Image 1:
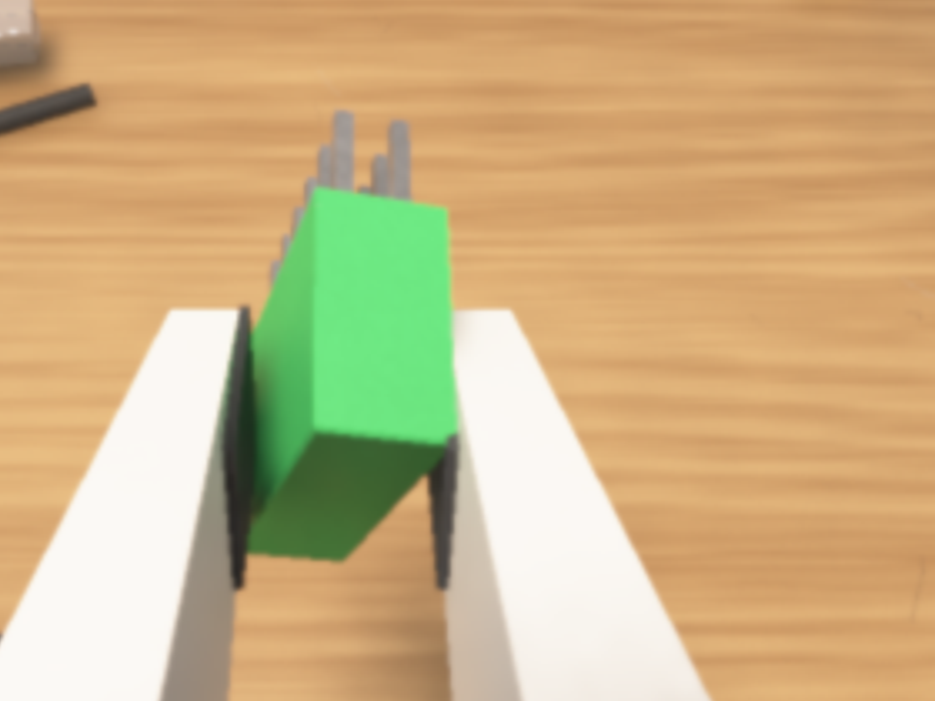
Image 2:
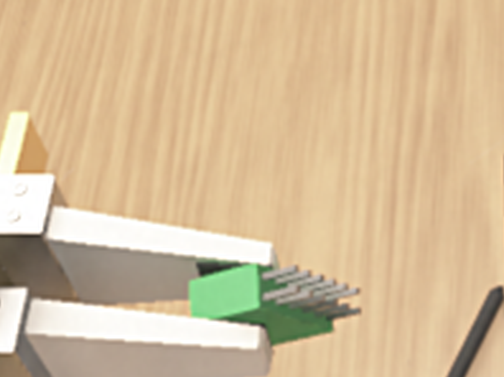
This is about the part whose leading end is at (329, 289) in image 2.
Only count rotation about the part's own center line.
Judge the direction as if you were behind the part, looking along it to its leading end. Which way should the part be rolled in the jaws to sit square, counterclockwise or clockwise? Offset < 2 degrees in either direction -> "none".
counterclockwise
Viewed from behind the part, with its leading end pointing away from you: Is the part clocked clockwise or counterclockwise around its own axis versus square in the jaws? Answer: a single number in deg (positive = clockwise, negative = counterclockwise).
15.3
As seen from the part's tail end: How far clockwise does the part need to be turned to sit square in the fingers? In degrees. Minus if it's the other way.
-15.3
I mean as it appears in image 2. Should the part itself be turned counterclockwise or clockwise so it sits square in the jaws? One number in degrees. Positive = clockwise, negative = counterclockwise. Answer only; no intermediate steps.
15.3
